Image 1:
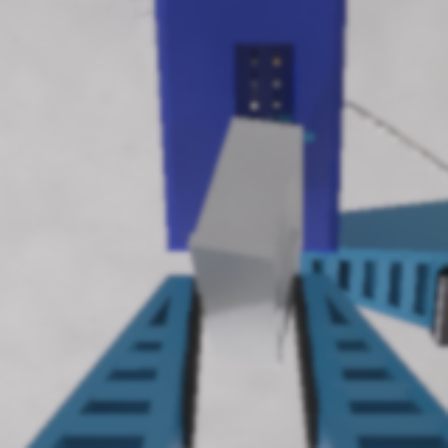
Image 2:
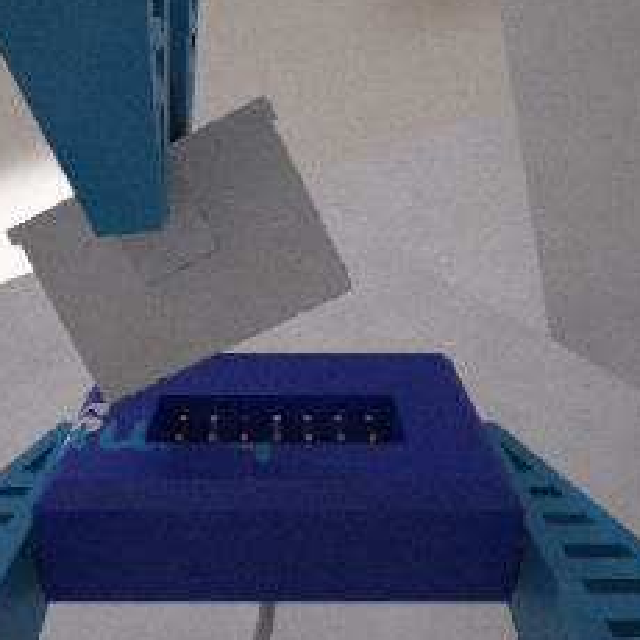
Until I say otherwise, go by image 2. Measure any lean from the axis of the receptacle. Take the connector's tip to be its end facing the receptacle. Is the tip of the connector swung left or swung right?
It's swung right.

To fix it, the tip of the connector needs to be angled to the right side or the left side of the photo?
It needs to be angled to the left side.

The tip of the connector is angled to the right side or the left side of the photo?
It is angled to the right side.

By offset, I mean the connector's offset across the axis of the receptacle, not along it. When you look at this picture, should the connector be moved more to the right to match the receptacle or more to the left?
right

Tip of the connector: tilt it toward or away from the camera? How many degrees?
Away, 15°

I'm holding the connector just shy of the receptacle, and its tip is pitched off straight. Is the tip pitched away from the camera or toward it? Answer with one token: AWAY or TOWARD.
TOWARD
